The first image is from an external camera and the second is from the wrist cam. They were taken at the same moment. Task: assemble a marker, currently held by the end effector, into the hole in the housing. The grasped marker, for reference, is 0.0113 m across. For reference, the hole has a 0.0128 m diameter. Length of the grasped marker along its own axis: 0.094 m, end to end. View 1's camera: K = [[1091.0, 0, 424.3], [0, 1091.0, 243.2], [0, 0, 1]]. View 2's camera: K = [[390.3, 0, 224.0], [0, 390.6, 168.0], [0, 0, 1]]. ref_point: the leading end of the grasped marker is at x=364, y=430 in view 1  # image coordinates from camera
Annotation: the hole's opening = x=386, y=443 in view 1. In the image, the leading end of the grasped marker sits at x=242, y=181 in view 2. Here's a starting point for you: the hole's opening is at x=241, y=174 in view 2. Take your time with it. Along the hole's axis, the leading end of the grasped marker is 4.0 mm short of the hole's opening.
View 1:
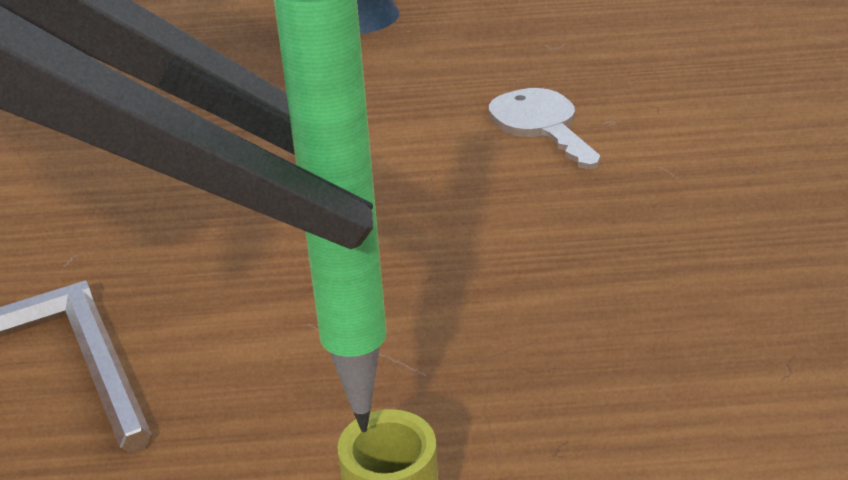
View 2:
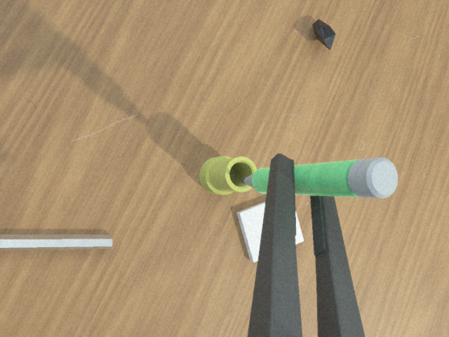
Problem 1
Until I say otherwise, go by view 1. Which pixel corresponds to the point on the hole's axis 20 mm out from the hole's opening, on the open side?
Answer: x=378, y=361

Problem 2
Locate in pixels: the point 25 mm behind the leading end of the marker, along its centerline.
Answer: x=351, y=323

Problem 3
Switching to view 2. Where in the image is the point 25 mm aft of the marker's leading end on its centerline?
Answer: x=265, y=180

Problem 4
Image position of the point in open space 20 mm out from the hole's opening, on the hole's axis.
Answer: x=259, y=173

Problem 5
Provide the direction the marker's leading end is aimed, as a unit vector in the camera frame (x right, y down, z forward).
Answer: [-0.38, 0.04, 0.93]

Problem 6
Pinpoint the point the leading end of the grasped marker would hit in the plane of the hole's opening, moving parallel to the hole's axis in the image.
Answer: x=238, y=181

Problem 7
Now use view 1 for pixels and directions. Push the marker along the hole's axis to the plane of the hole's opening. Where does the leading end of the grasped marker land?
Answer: x=365, y=445
